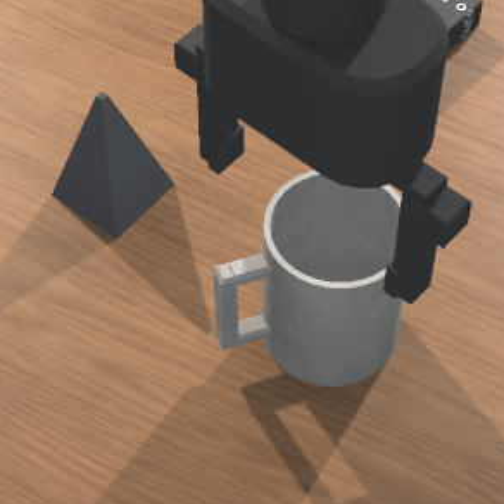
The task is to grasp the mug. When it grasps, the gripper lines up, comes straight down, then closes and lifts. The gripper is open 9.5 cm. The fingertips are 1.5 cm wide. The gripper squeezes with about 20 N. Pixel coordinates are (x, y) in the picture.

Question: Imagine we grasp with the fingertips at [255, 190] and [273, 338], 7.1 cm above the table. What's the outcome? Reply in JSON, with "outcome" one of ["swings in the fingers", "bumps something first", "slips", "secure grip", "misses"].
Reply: {"outcome": "secure grip"}
